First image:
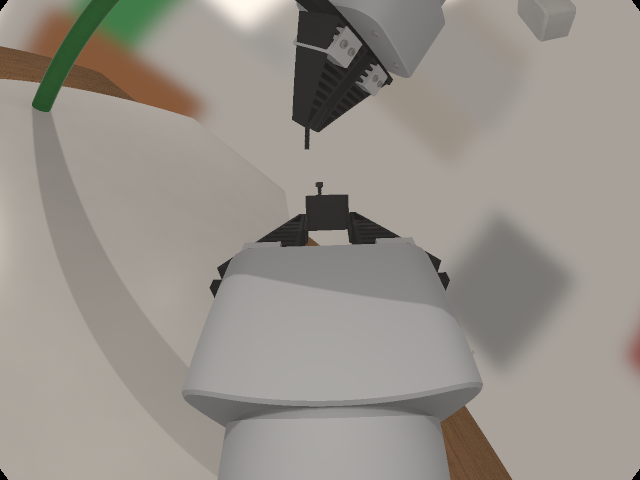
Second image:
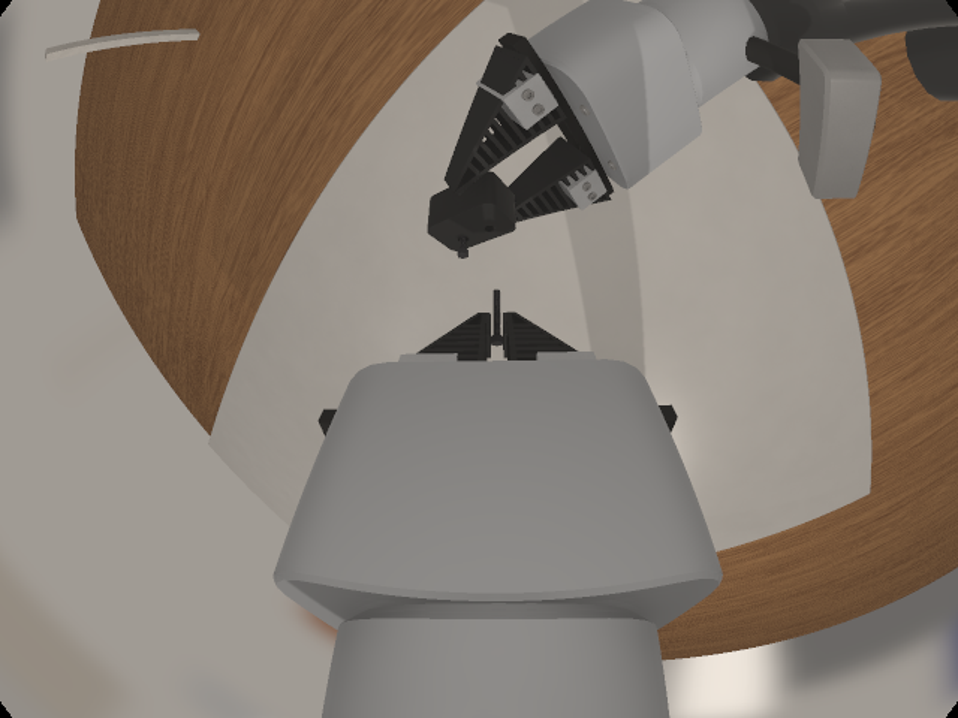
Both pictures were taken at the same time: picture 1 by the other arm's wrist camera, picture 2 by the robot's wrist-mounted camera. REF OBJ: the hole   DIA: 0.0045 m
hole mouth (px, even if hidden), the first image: (319, 196)
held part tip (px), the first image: (306, 149)
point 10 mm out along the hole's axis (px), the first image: (318, 178)
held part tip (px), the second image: (496, 290)
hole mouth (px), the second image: (489, 229)
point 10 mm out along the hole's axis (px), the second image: (489, 248)
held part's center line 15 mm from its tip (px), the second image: (496, 323)
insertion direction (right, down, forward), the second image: [0.00, -0.96, 0.28]
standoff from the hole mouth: 27.6 mm
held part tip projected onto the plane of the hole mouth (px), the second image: (495, 236)
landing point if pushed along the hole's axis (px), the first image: (308, 196)
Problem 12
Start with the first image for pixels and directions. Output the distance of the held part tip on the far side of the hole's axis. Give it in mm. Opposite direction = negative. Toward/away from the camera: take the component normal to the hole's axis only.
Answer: +0.9
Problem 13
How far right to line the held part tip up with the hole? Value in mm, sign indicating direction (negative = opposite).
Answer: +5.9
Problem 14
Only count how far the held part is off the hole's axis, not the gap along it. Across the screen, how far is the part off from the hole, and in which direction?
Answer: 5.9 mm to the left
